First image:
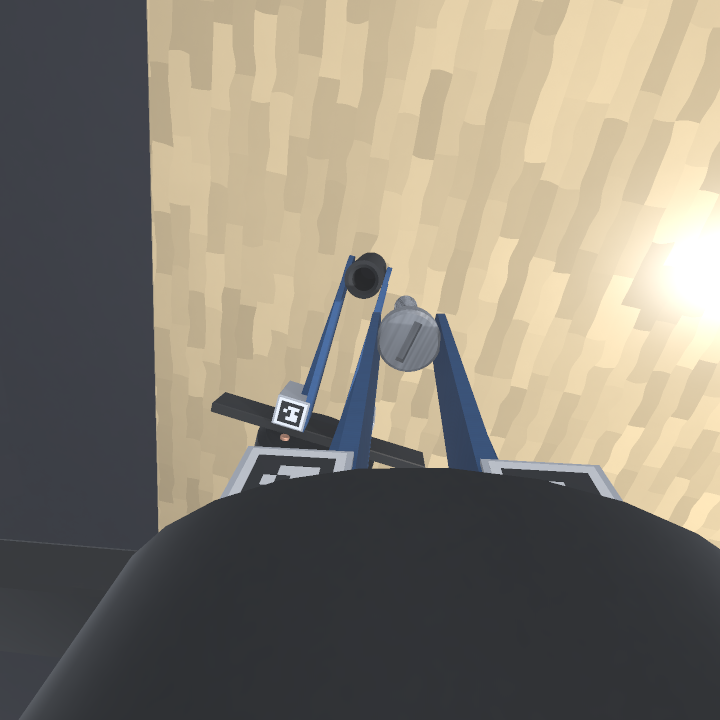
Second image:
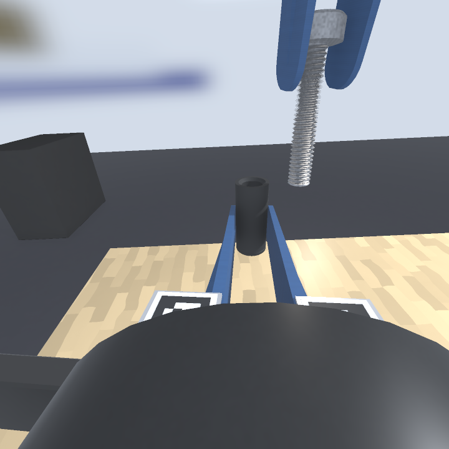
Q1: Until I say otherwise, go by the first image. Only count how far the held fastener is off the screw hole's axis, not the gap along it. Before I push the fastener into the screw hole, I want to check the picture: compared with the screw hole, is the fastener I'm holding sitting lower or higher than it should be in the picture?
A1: lower
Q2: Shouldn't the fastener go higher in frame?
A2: Yes
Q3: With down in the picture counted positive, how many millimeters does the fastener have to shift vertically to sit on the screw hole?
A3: -11.1 mm
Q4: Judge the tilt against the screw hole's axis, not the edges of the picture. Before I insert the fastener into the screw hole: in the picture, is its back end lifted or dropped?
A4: Lifted
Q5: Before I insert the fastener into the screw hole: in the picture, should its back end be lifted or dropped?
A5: Dropped
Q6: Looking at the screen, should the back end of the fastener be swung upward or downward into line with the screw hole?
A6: downward
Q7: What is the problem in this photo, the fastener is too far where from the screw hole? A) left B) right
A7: B
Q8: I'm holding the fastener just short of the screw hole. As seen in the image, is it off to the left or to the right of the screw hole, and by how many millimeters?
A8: To the right, 18.8 mm
